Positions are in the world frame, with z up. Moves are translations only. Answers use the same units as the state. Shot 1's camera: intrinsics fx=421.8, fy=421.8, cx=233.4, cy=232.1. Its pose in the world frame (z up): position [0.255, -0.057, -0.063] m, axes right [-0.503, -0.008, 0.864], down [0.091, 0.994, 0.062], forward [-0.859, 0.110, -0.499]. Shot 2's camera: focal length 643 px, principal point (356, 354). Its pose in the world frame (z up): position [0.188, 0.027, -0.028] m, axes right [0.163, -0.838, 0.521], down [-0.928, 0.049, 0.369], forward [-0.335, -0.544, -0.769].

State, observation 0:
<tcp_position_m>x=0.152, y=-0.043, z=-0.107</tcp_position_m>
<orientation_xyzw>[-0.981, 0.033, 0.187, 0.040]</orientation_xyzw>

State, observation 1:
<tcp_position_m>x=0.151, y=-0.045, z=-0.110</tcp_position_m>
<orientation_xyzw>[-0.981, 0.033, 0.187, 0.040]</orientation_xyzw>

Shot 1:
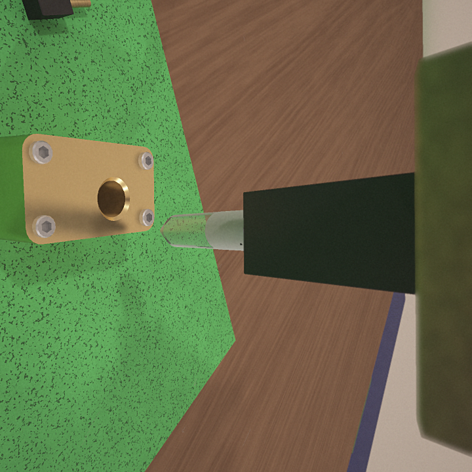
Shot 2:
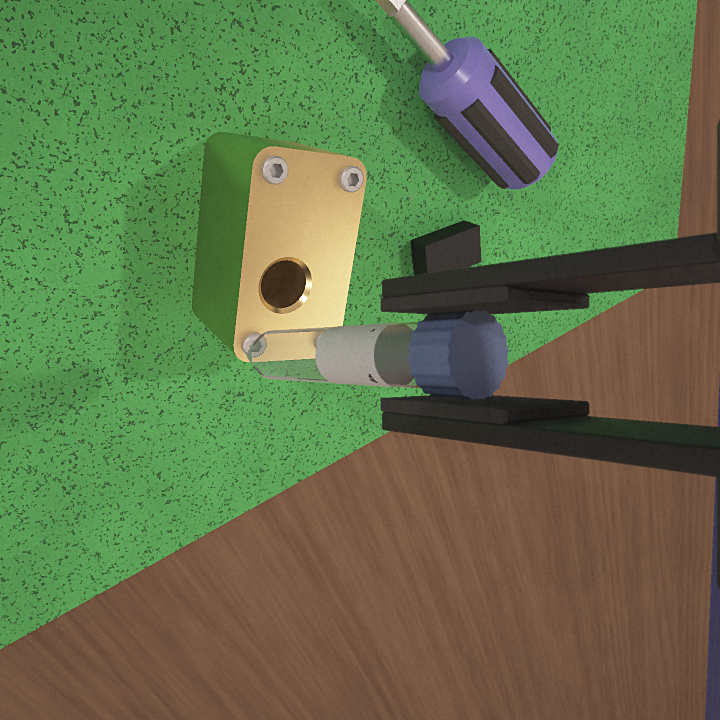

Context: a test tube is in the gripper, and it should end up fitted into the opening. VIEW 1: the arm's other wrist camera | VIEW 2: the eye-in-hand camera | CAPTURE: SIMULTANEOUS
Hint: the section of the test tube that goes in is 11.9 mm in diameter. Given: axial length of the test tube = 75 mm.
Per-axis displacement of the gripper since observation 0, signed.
x=-0.001, y=-0.002, z=-0.003
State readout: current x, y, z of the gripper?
x=0.151, y=-0.045, z=-0.110
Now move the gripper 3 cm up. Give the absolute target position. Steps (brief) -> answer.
Now at x=0.151, y=-0.045, z=-0.110
Move by x=0.000, y=0.000, z=0.030
x: 0.151 + 0.000 = 0.151
y: -0.045 + 0.000 = -0.045
z: -0.110 + 0.030 = -0.080
Final answer: x=0.151, y=-0.045, z=-0.080
